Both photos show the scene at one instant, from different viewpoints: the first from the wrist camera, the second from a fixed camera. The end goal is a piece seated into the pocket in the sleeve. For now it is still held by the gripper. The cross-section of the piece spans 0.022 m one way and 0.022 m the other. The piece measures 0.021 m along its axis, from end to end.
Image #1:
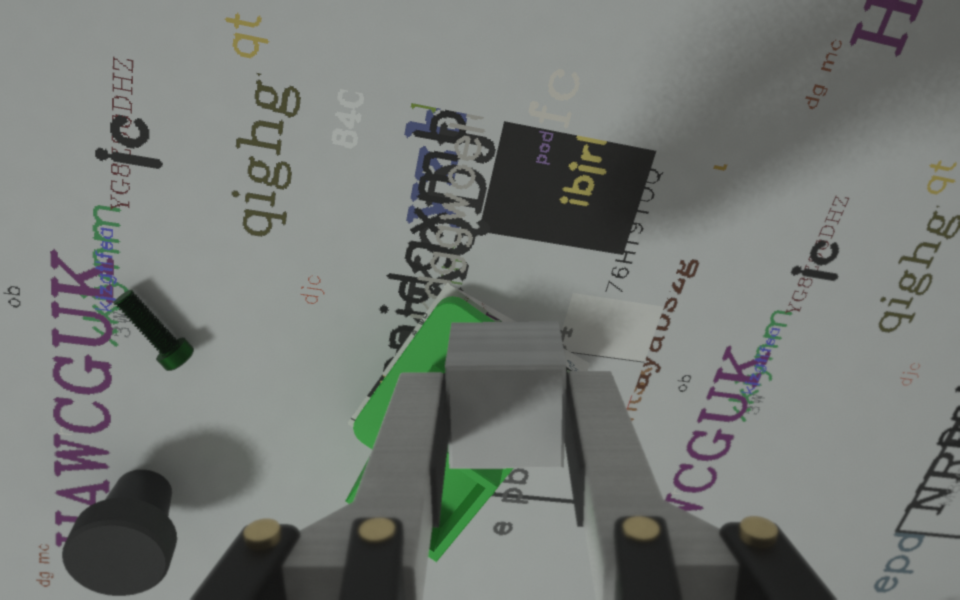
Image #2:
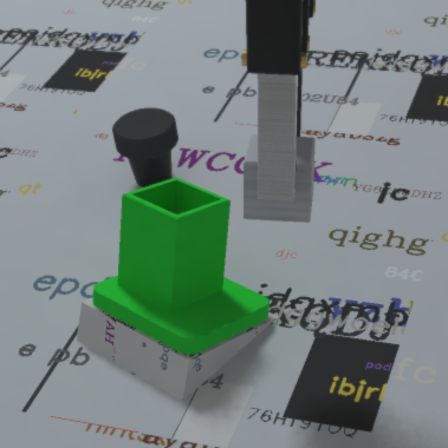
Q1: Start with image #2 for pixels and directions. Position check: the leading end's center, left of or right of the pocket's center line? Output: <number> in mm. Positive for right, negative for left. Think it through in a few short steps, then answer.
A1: Leading end at (279, 206), pocket at (176, 196)
Gap along the axis ≈ 10.2 mm
Pushed straight in, it lands at (276, 233)
Its miss has a component of 102.3 px right
Scale that way ≈ 2.86 px/mm
Offset = 102.3 / 2.86 = 35.8 mm
Answer: 35.8

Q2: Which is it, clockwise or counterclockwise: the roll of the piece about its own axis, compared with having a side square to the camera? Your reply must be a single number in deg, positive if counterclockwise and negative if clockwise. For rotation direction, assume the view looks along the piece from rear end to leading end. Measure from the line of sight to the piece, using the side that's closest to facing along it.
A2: -4

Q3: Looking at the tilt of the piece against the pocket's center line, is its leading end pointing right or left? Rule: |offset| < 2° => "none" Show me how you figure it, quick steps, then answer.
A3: Leading end at (279, 206)
10 mm back along its center line: (279, 179)
If it were straight, that would be at (282, 178)
The difference has a component of 2.5 px left
At about 2.99 px/mm, that's 2.5 / 2.99 = 0.8 mm
Its rear end leans asin(0.8 / 10) = 5° that way, so its leading end points right
Answer: Right

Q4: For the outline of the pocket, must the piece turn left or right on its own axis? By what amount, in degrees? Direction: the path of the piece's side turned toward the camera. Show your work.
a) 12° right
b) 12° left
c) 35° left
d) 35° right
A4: Across its leading end, its midline runs from (248, 204) to (309, 207)
Matched to the pocket, that would run from (256, 196) to (303, 216)
So it's rolled about 35° right
Answer: c

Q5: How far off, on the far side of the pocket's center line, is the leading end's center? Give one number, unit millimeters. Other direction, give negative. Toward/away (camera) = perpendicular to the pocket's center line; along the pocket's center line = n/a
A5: -24.8

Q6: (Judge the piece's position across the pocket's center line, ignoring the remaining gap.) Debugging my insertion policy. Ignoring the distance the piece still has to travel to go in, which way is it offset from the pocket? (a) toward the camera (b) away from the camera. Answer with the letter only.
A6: a

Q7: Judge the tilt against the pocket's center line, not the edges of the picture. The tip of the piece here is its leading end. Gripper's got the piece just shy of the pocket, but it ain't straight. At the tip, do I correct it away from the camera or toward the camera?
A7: Toward

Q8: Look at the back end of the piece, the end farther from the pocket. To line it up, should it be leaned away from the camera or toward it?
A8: Away
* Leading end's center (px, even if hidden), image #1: (505, 368)
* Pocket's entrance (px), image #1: (420, 494)
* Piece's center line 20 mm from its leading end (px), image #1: (506, 416)
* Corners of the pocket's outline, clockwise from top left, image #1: (406, 434), (485, 488), (433, 552), (357, 500)
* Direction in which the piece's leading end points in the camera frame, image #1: [0.02, -0.36, 0.93]
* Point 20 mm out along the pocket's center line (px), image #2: (180, 144)
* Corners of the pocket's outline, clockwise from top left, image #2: (131, 194), (176, 180), (221, 199), (177, 214)
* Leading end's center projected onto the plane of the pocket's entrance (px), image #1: (509, 351)

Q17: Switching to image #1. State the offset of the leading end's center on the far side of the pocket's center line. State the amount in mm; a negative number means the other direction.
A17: -42.5
